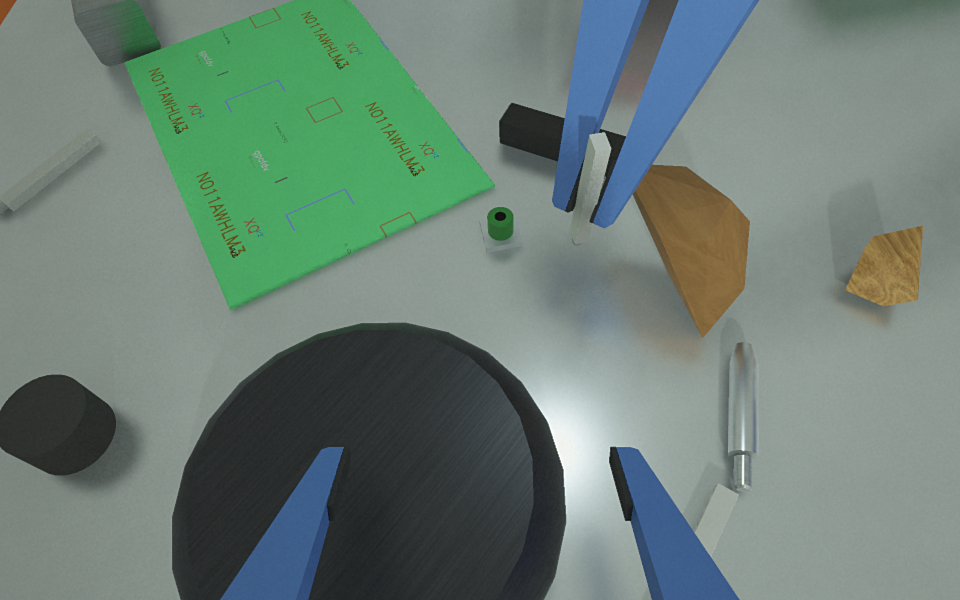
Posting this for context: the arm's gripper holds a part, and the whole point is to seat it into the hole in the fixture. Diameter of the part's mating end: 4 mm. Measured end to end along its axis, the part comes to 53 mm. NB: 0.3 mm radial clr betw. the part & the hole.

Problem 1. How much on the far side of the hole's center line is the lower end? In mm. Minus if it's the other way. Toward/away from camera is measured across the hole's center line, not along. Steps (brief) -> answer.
Lower end at (576, 243), hole at (500, 216)
Gap along the axis ≈ 2.6 mm
Pushed straight in, it lands at (576, 247)
Its miss has a component of 28.4 px toward the camera
Scale that way ≈ 2.11 px/mm
Offset = 28.4 / 2.11 = 13.5 mm
Answer: -13.5

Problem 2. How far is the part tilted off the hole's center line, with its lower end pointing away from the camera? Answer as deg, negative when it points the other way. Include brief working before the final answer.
If it were straight, the part would be seen about 37° from end-on
It's seen about 36° from end-on
Its tail end leans 37 - 36 = 1° toward the camera, so its lower end points away from the camera
Answer: 1

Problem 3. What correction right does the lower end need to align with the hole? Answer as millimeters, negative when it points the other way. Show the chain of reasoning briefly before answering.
Lower end at (576, 243), hole at (500, 216)
Gap along the axis ≈ 2.6 mm
Pushed straight in, it lands at (576, 247)
Its miss has a component of 77.1 px right
Scale that way ≈ 2.66 px/mm
Offset = 77.1 / 2.66 = 29.0 mm
Answer: -29.0

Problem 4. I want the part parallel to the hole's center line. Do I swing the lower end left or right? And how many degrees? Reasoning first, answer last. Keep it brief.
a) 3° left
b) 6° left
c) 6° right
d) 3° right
Lower end at (576, 243)
50 mm back along its center line: (598, 148)
If it were straight, that would be at (589, 144)
The difference has a component of 9.3 px right
At about 3.34 px/mm, that's 9.3 / 3.34 = 2.8 mm
Its tail end leans asin(2.8 / 50) = 3° that way, so its lower end points left
Answer: d

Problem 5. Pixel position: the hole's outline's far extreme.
(500, 211)

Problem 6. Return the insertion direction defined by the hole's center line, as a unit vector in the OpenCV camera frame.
[0.05, 0.52, 0.85]

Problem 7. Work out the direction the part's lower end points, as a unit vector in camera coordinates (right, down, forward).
[-0.01, 0.50, 0.87]
